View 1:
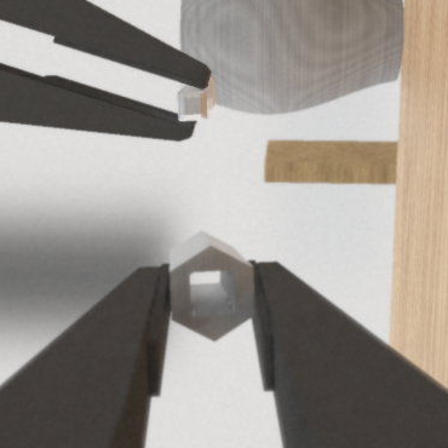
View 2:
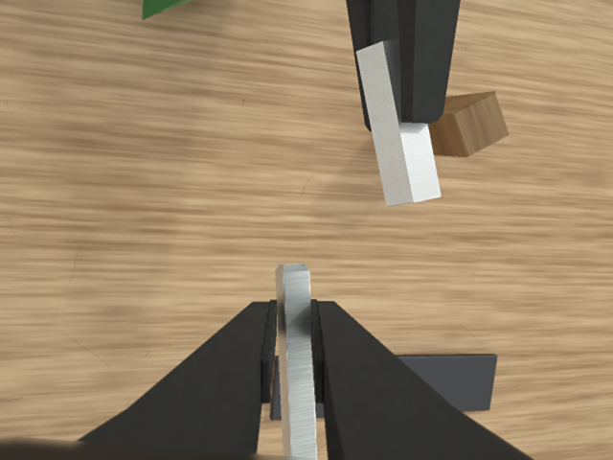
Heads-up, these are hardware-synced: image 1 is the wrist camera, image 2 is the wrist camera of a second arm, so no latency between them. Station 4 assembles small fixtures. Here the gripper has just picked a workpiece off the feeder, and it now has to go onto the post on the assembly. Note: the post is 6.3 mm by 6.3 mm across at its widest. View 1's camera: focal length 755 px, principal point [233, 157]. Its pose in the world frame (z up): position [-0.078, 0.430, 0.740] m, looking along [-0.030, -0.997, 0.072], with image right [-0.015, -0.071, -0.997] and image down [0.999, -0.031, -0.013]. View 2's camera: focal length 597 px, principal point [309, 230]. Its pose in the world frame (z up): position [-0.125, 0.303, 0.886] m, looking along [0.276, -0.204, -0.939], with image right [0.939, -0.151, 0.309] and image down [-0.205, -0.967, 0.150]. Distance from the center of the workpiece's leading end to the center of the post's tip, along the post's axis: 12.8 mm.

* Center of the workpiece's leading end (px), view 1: [202, 266]
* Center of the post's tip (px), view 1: [192, 106]
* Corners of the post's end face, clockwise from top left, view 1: [179, 94], [203, 93], [204, 117], [180, 118]
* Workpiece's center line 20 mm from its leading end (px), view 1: [207, 279]
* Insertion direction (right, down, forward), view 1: [-0.04, -0.12, 0.99]
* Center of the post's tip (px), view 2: [291, 264]
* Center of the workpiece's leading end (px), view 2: [413, 201]
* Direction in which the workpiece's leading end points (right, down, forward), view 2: [0.20, 0.98, 0.06]
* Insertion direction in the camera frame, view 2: [0.04, 1.00, 0.06]
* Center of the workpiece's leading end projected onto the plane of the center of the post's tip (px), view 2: [415, 253]
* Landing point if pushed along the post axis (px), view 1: [202, 251]

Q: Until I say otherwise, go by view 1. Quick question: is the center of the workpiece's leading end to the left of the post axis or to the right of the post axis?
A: Right

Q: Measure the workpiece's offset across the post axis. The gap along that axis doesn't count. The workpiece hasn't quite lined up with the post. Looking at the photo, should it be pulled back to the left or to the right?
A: It should be pulled back to the left.

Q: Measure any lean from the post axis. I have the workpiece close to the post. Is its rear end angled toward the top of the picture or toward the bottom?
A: Top

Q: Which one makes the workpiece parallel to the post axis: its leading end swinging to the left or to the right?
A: Right

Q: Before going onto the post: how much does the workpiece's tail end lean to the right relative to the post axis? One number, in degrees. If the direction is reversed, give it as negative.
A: +3

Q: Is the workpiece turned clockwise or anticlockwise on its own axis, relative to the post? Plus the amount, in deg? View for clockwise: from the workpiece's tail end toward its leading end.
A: 0 degrees

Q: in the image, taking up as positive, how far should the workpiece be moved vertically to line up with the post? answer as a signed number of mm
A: +32.0 mm

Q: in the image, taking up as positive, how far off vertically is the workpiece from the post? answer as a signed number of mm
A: -32.0 mm

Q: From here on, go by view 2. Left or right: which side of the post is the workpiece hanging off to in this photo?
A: right

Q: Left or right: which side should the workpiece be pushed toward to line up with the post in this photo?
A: left
